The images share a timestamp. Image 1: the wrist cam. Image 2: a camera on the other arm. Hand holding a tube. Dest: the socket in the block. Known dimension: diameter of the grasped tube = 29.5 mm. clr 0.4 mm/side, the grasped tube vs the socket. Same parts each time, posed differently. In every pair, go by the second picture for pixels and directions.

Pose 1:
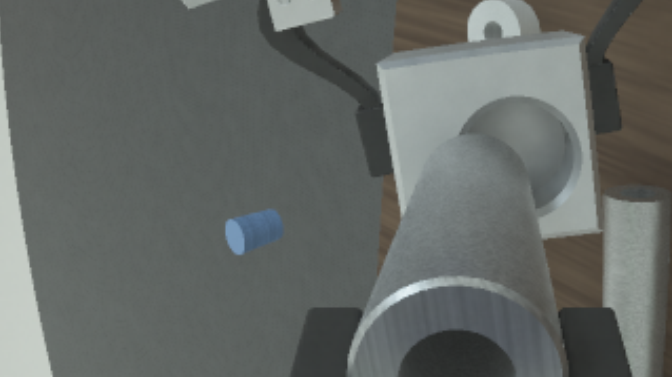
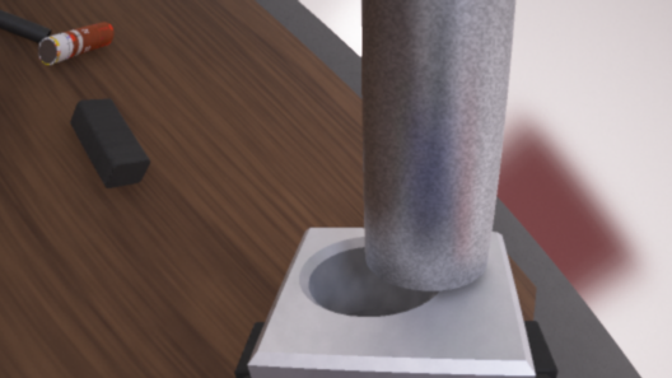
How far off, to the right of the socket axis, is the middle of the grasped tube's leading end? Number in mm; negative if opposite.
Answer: 13

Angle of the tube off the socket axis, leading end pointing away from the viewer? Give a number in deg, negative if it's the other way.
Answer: 0
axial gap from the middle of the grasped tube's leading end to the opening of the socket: 1 mm

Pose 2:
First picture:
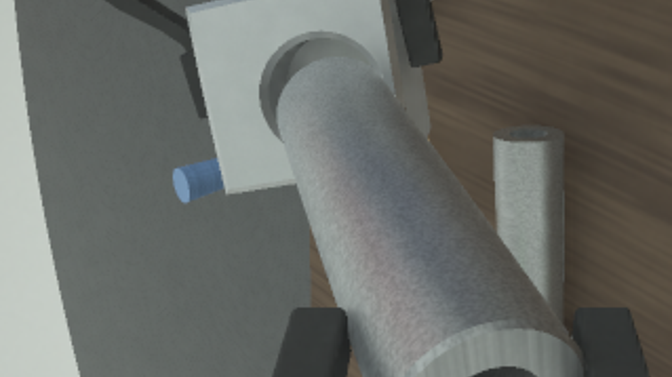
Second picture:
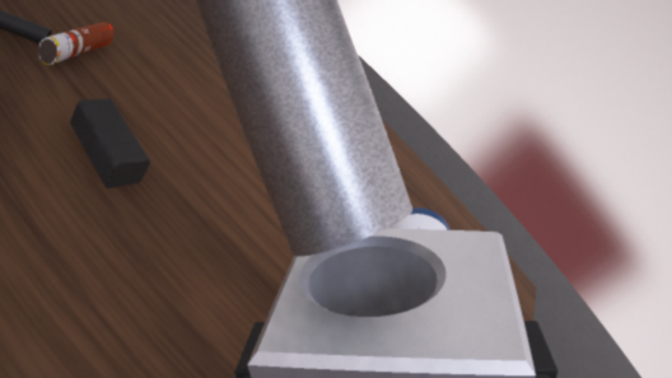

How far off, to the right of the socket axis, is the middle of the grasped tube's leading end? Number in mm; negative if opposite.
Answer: -4

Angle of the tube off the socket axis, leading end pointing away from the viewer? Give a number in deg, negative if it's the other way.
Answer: -17
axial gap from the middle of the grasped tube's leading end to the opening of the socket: 9 mm
